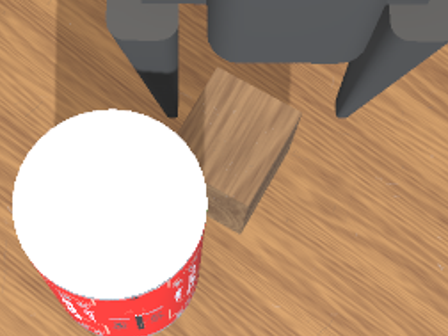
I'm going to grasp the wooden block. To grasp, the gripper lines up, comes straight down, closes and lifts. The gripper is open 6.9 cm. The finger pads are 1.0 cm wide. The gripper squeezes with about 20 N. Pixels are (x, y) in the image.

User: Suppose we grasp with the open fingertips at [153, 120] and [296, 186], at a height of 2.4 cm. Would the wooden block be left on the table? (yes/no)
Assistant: no
